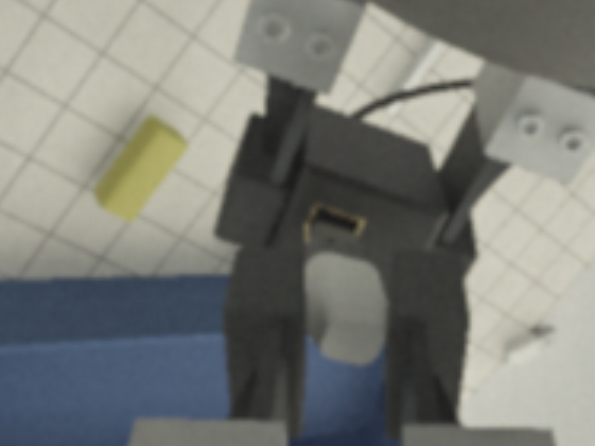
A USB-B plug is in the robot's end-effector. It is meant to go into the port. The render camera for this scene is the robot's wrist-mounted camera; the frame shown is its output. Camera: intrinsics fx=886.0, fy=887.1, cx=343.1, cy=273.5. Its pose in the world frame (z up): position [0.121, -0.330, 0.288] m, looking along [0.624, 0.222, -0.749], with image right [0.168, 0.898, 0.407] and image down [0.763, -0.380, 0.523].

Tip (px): (328, 244)
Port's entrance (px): (331, 232)
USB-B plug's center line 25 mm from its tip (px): (348, 327)
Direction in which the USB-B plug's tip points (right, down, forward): [-0.14, -0.54, 0.83]
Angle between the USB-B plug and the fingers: 10°
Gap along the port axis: 0.0024 m
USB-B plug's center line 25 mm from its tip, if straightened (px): (329, 321)
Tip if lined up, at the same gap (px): (331, 238)
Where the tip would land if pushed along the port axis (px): (328, 237)
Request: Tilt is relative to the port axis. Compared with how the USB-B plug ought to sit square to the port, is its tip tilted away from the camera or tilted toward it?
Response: Toward it
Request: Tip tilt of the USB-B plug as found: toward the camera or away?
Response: As found, the tip is tilted 3° toward the camera.
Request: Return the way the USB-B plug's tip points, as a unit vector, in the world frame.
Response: [0.08, 0.26, -0.96]
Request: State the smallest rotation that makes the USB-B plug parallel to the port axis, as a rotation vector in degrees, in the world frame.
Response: [6, -4, -1]
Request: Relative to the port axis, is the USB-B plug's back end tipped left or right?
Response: Right
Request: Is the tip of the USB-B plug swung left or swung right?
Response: It's swung left.
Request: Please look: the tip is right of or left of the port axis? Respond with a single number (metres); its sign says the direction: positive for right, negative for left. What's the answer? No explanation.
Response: -0.0006
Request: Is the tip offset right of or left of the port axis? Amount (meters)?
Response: Left, 0.0006 m
